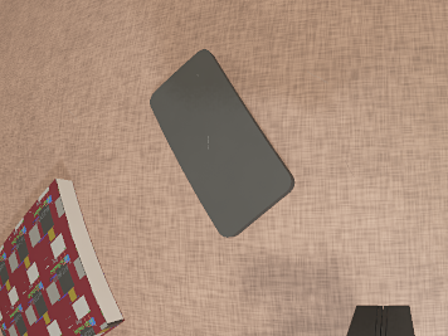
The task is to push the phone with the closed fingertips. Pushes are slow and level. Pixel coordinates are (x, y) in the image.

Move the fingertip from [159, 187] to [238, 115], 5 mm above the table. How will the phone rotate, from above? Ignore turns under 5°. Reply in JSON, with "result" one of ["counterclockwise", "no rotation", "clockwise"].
{"result": "no rotation"}
